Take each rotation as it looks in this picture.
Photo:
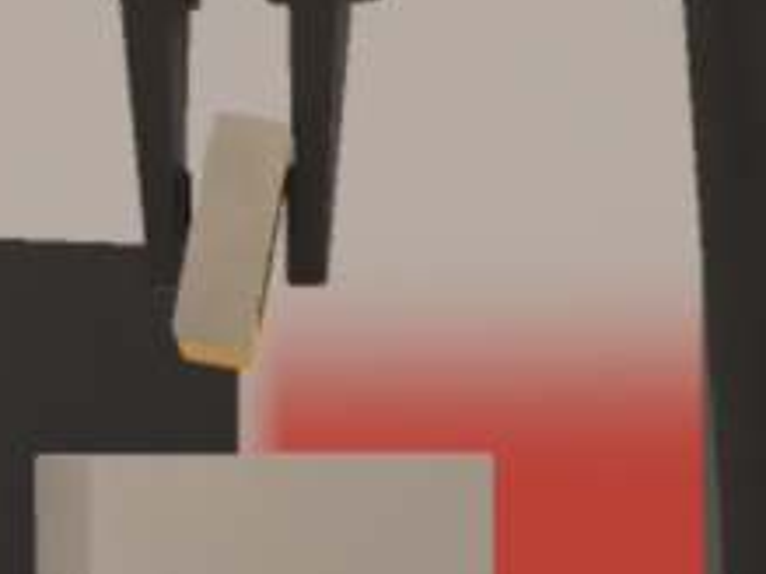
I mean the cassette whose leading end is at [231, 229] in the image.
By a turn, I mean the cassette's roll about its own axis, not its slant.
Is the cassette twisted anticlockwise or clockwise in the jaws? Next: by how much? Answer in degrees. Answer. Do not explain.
11 degrees clockwise
